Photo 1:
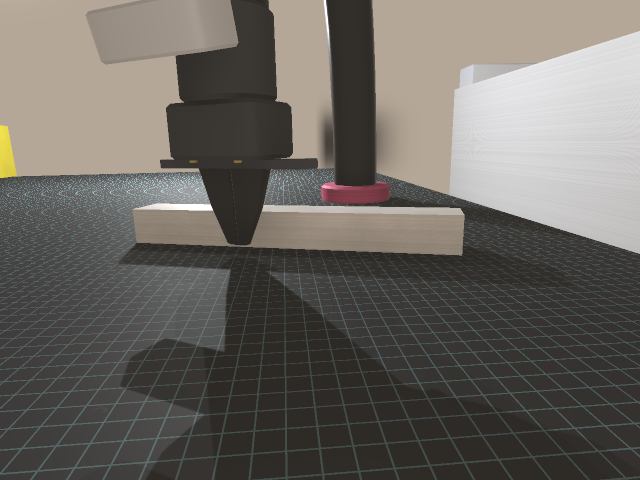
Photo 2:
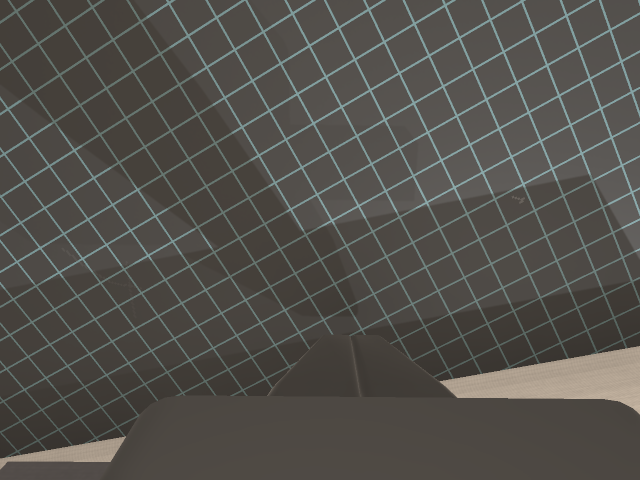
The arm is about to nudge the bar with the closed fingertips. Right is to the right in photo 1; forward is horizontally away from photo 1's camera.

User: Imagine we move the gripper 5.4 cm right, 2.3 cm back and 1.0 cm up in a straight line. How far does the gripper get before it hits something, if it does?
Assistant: All the way
